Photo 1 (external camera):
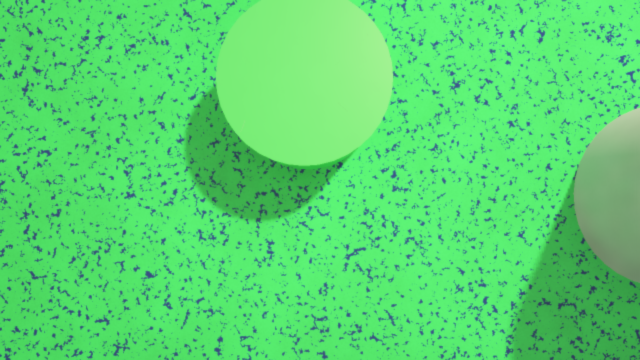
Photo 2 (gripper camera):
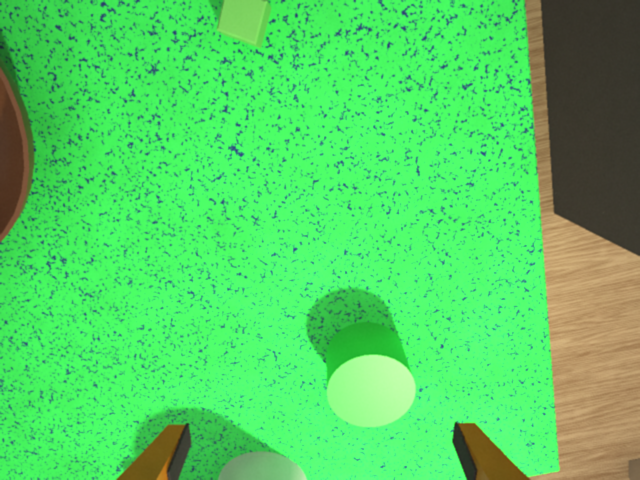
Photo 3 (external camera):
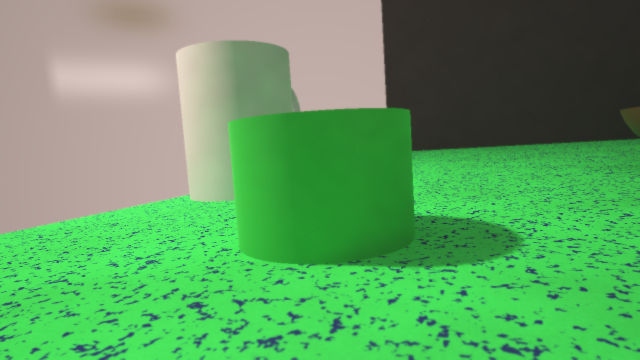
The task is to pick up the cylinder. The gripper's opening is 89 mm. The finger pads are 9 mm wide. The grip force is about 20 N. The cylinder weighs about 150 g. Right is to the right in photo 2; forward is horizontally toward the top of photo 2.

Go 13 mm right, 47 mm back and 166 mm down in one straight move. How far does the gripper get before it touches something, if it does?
All the way
